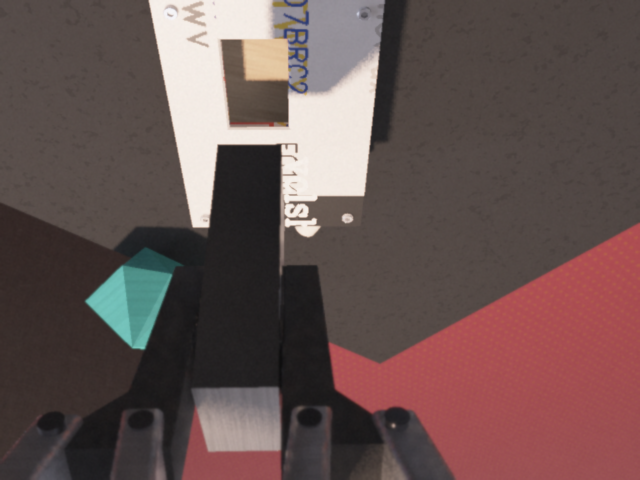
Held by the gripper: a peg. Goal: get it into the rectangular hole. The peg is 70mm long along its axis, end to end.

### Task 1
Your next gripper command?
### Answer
It's lined up and straight, so slide it straight in.

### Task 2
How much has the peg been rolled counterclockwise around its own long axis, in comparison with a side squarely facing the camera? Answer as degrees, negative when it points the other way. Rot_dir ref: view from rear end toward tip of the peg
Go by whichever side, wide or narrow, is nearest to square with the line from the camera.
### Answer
5

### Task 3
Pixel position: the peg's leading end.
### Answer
[252, 185]

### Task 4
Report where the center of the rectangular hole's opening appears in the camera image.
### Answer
[256, 87]

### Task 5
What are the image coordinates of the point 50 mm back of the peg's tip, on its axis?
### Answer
[244, 341]

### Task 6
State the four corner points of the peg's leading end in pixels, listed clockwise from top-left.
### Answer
[217, 144], [282, 143], [284, 222], [227, 222]

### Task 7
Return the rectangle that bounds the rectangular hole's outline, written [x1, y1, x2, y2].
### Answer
[219, 40, 289, 128]

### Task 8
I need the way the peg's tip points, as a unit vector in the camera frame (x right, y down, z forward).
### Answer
[-0.03, -0.77, 0.63]

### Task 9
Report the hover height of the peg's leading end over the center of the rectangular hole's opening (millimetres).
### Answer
42.3 mm

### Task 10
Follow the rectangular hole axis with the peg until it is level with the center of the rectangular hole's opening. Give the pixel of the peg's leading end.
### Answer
[257, 89]

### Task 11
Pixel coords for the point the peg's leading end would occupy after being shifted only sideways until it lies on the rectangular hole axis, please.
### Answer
[251, 183]

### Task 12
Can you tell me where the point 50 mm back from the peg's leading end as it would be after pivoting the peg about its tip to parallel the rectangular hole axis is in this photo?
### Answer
[244, 341]

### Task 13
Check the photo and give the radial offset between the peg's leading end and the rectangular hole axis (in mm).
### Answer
1.1 mm
